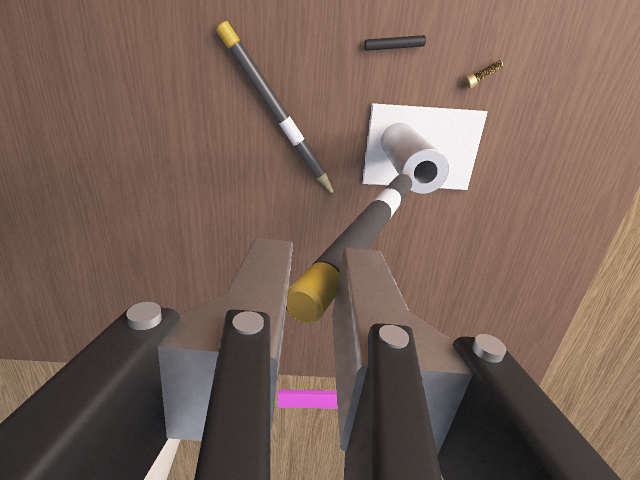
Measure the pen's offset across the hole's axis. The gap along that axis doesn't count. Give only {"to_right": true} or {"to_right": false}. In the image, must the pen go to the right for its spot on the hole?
{"to_right": true}
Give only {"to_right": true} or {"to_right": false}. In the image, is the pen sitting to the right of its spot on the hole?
{"to_right": false}
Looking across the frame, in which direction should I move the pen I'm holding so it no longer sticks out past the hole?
To the right.
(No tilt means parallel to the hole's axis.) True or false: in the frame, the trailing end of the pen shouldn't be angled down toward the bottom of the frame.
False
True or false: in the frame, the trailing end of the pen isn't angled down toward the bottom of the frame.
True
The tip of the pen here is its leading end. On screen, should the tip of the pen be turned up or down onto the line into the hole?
up
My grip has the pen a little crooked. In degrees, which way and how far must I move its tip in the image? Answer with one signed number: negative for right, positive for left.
22°
